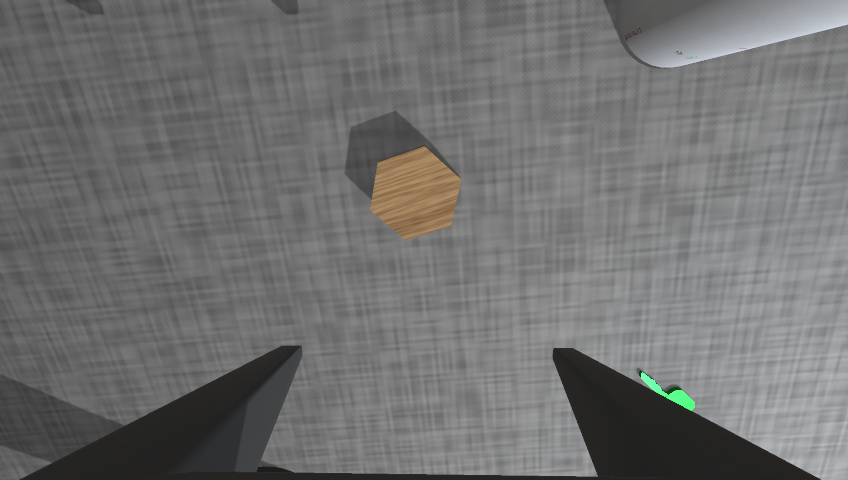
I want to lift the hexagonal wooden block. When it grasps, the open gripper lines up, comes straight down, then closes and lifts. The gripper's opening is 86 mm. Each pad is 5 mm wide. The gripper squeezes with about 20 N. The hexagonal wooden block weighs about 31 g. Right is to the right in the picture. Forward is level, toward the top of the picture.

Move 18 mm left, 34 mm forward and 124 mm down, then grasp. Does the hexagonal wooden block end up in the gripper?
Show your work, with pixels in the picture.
Open fingertips: (332, 192) and (466, 192)
Their height above the table: 14 mm
Way in: clear.
The fingers overlap it by 9 mm from their tips.
Width at the pads: 52 mm
Once gripped, the pads press on it about 10° from head-on.
Weight: about 31 g
Center of mass: (415, 192), 0 mm horizontally from the middle of where it's gripped
The pads can hold that.
Answer: Yes.

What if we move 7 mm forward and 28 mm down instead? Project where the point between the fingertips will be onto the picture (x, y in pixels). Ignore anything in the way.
(427, 297)

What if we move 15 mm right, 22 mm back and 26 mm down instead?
(462, 361)

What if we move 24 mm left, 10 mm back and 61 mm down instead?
(380, 299)

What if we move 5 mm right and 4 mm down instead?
(442, 344)
